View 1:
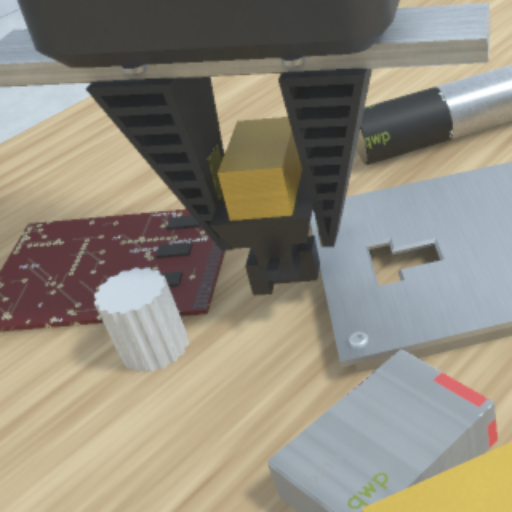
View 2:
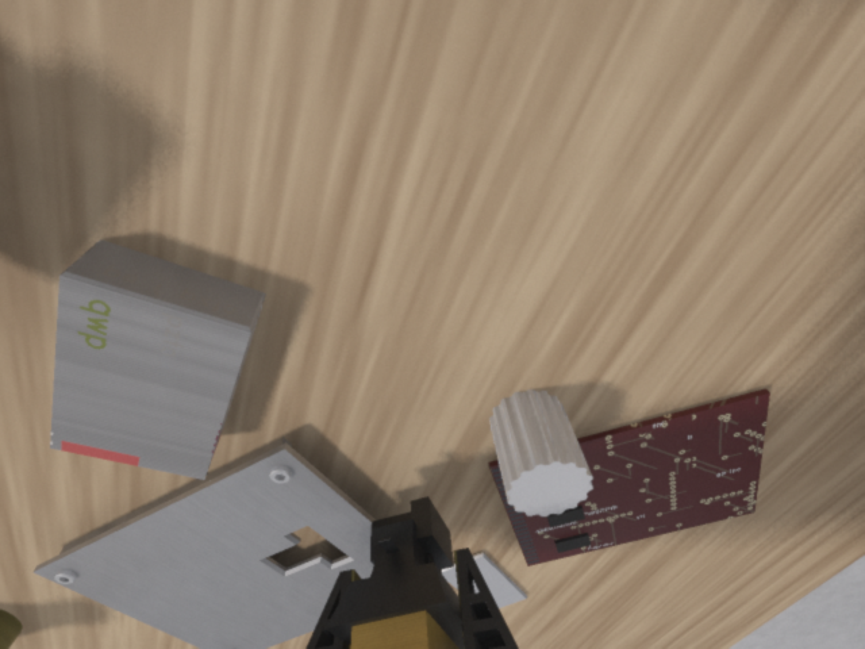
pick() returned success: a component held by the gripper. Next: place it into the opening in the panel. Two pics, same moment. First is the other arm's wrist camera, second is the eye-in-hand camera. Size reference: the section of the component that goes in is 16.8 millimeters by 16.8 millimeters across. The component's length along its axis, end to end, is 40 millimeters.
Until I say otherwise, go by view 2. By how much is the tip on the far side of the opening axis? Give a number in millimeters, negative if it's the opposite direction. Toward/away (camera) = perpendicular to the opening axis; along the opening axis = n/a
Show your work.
View 2: tip at (408, 520), opening at (301, 556)
View 1: tip at (288, 275), opening at (405, 256)
Let g be the gap along the axis, d the offset away from view 2's camera, and s the offset to the right in view 2
s ≈ 26.3 mm
In view 2 it looks -9.4 mm out along the axis: 0.87 g + 0.5 d - 0.05 s = -9.4
In view 1 it looks -31.8 mm across the axis (right is positive): 0.52 d - 0.85 s = -31.8
Solving: g = 1.1 mm, d = -18.2 mm
=> -18.2
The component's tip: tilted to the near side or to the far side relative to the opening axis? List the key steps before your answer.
If it were straight, the component would be seen about 57° from end-on
It's seen about 61° from end-on
Its back end leans 61 - 57 = 4° to the far side, so its tip points to the near side
=> near side
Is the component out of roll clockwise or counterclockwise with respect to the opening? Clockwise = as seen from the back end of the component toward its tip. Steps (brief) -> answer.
Across its tip, its midline runs from (378, 527) to (438, 512)
Matched to the opening, that would run from (381, 530) to (435, 509)
So it's rolled about 12° clockwise
=> clockwise
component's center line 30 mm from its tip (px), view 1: (266, 177)
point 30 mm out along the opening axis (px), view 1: (390, 163)
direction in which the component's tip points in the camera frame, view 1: [0.08, 0.80, 0.59]
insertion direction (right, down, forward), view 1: [0.09, 0.76, 0.64]
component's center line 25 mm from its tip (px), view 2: (412, 632)
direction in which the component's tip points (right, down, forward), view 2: [-0.08, -0.63, 0.78]
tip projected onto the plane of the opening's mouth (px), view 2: (407, 516)
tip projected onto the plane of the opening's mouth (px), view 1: (289, 278)
